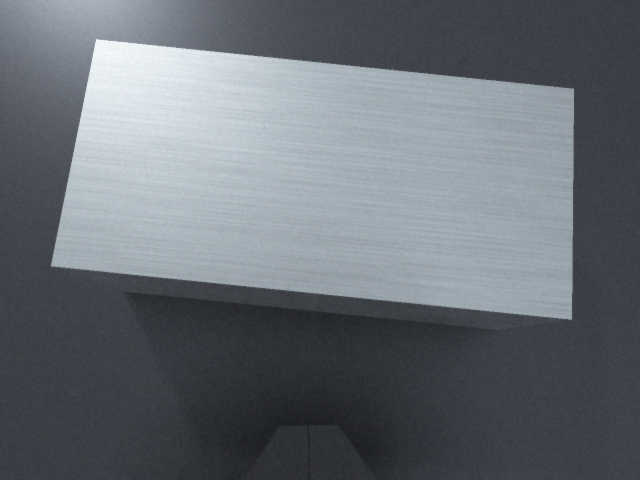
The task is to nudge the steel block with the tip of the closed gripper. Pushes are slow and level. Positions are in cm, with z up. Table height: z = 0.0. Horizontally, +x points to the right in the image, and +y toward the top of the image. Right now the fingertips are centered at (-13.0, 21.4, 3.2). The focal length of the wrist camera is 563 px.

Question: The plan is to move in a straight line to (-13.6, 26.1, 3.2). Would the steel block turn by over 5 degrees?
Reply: Yes.

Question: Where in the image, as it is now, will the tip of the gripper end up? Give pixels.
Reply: (277, 198)

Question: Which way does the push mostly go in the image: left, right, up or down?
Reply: up

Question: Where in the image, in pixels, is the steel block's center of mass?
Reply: (321, 202)
